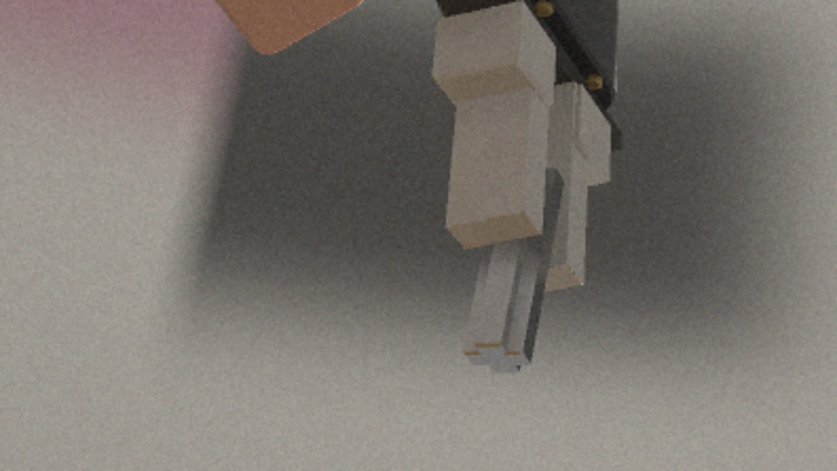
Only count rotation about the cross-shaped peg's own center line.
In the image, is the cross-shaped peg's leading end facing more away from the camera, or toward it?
Toward
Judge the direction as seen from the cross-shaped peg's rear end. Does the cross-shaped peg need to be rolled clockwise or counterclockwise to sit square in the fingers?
Clockwise
